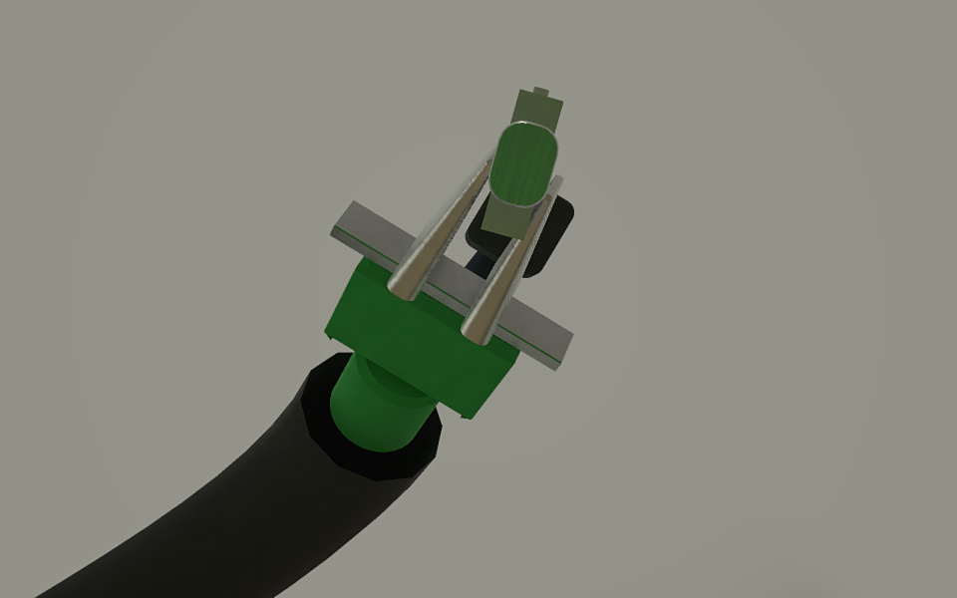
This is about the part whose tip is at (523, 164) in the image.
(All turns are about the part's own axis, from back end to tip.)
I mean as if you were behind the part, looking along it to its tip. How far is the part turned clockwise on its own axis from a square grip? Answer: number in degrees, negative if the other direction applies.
16
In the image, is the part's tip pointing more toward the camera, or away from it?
toward
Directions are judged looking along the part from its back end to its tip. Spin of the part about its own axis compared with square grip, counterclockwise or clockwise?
clockwise
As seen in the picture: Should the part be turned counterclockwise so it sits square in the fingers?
no
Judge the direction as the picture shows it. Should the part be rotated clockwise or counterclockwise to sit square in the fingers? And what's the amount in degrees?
clockwise, 16°
